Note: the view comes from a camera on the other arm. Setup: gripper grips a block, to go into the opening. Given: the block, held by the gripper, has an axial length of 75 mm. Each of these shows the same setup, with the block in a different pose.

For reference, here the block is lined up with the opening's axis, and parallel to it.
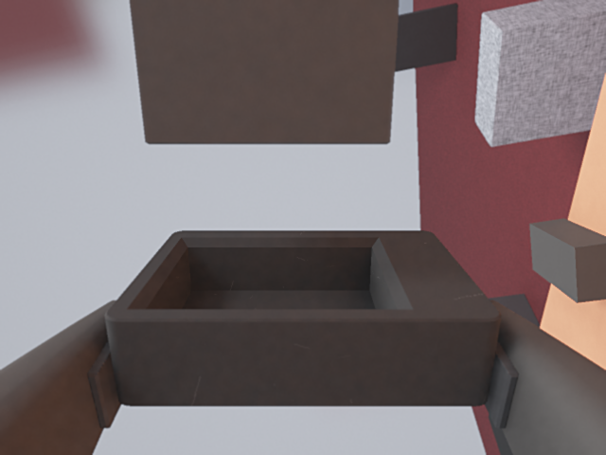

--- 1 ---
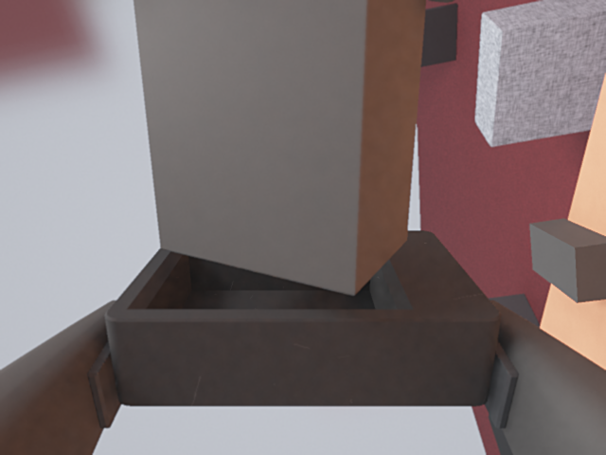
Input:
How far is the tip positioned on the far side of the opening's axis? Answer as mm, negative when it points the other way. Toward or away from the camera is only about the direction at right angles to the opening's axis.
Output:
-5.6

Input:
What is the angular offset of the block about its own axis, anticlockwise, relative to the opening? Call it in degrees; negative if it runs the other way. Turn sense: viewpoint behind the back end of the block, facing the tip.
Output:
-29
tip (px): x=286, y=245
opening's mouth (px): x=275, y=266

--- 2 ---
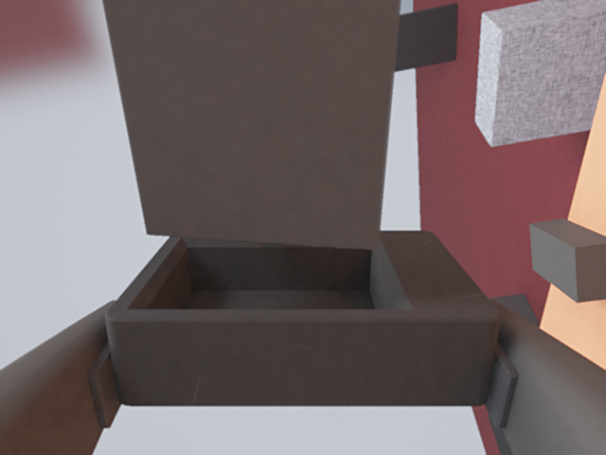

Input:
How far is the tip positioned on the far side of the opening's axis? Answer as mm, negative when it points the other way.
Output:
-3.0

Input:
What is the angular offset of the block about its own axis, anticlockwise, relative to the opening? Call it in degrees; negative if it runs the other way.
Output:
-8
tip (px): x=274, y=209
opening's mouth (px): x=275, y=266

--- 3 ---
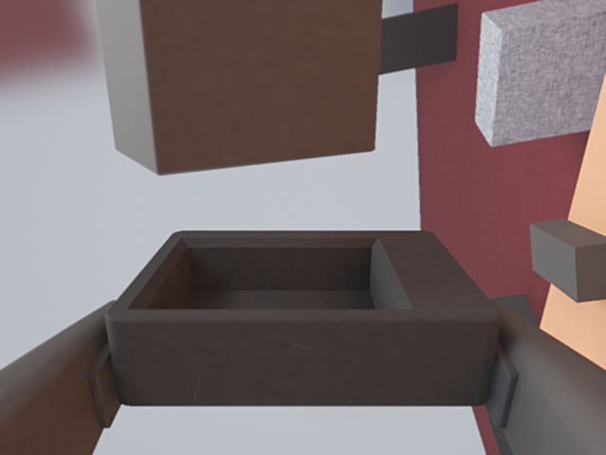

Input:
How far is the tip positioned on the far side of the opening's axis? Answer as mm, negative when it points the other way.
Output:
-3.5

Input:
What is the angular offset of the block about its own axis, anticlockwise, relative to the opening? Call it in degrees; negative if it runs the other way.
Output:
+33
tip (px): x=244, y=151
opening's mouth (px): x=275, y=266

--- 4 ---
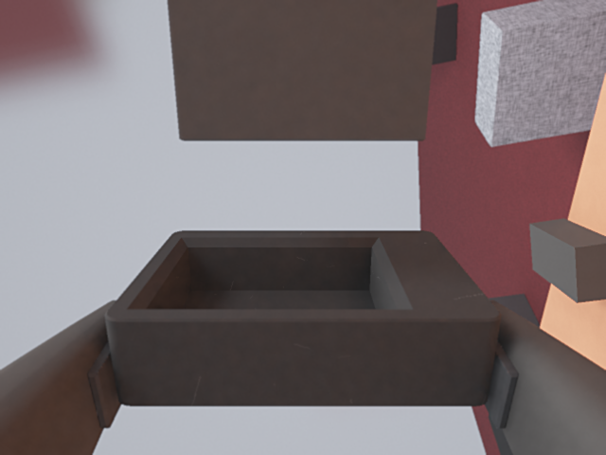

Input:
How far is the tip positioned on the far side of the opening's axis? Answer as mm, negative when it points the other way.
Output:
-0.3

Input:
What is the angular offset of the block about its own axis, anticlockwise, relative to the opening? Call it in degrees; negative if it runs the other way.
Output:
-1
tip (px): x=302, y=131
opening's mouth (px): x=275, y=266

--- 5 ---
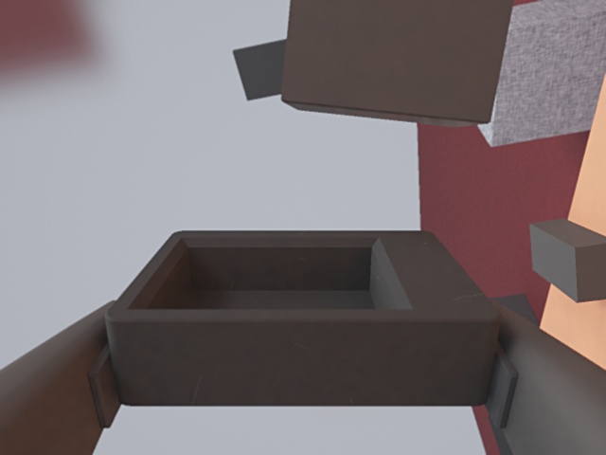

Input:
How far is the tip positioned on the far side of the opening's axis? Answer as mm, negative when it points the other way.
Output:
+16.2

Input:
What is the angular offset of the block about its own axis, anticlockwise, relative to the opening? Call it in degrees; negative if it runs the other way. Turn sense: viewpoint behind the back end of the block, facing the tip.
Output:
-6
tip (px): x=378, y=116
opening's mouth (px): x=275, y=266

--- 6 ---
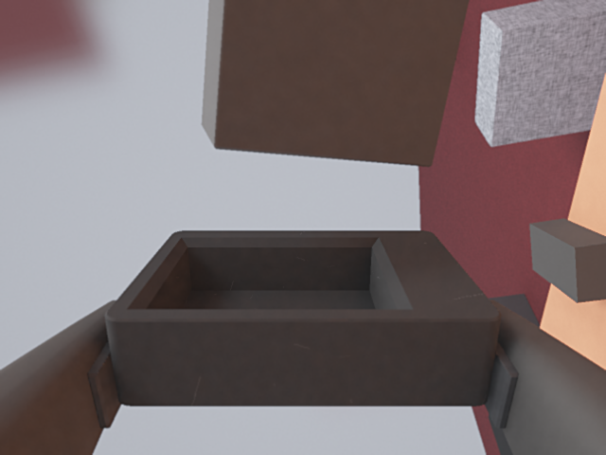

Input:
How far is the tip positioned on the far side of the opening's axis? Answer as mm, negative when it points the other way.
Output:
+2.6

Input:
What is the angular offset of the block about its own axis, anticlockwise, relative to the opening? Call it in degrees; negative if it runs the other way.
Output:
+16
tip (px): x=308, y=145
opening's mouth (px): x=275, y=266

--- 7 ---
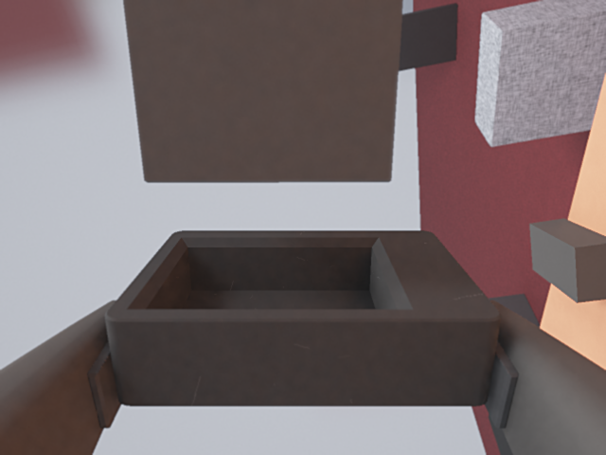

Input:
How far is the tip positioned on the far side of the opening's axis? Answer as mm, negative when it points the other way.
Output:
-2.7

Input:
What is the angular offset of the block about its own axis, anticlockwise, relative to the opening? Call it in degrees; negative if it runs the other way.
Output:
0
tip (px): x=273, y=167
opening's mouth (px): x=275, y=266
